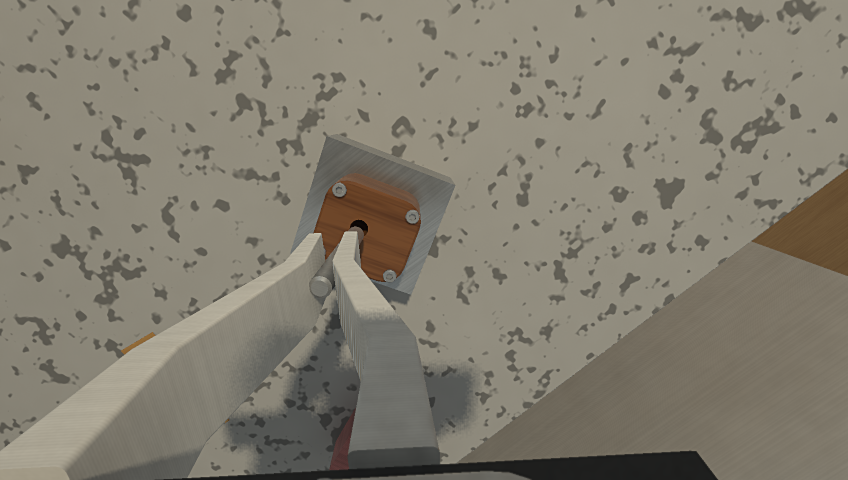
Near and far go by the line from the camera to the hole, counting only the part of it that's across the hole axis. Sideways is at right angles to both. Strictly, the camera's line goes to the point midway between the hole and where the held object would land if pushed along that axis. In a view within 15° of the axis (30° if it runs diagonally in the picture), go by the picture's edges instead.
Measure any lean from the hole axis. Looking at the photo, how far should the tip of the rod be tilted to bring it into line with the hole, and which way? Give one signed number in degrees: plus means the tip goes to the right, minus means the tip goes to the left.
-2.4°
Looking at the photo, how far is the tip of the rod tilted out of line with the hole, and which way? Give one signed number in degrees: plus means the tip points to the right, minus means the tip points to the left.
2.4°
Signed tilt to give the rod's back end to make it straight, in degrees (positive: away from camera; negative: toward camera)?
-2.0°
